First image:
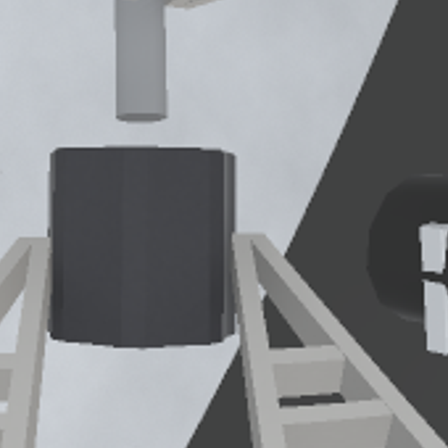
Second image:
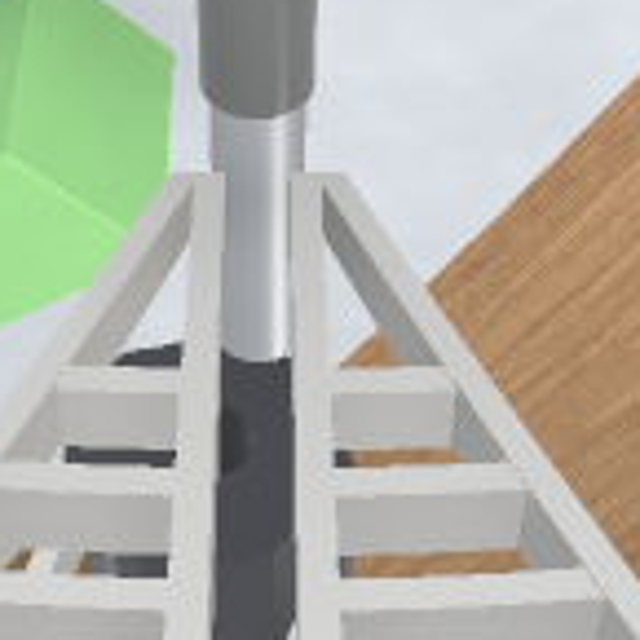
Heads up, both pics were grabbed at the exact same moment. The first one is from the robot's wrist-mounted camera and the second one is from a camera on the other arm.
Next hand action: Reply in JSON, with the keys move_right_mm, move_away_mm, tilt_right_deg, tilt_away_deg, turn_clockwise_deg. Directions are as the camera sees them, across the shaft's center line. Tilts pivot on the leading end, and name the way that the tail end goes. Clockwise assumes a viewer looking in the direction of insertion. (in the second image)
{"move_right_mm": 3.8, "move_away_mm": 6.2, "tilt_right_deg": -2, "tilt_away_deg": -5, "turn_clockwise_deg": 0}
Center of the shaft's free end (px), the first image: (141, 117)
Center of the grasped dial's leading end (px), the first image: (141, 152)
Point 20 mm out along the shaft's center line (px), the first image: (143, 280)
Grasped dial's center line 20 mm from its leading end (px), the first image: (139, 326)
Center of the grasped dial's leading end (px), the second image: (209, 439)
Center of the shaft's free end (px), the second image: (258, 330)
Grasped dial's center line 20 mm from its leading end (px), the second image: (222, 561)
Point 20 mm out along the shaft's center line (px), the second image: (259, 485)
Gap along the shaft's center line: 5.5 mm
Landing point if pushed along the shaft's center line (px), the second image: (207, 394)
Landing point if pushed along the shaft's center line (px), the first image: (141, 105)
